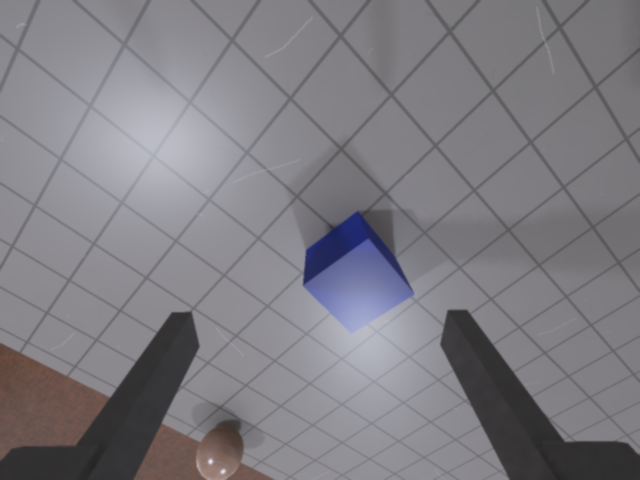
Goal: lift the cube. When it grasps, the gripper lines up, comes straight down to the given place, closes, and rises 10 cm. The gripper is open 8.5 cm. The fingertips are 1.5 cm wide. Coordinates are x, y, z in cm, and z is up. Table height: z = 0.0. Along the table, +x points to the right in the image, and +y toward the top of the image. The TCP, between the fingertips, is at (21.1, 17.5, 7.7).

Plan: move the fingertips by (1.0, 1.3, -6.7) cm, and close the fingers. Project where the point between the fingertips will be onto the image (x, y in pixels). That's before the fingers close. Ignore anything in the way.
(337, 221)

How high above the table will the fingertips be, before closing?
1.0 cm

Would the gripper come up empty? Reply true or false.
true

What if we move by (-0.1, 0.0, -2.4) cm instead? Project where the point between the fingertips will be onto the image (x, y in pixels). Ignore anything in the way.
(317, 287)

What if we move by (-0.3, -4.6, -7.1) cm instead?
(314, 305)
